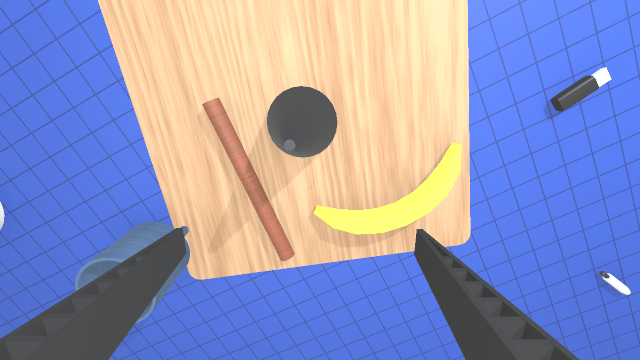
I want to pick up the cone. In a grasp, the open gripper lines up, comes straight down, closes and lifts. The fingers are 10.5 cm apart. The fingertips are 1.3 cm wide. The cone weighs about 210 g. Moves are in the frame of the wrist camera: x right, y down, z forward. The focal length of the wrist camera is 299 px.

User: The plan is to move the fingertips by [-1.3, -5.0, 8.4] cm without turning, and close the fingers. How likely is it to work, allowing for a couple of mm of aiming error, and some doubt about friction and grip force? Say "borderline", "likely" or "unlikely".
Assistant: likely

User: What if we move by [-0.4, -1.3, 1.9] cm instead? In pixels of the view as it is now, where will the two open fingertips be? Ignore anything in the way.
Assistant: [194, 207] and [396, 208]

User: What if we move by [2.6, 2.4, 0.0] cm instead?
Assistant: [241, 292] and [472, 294]
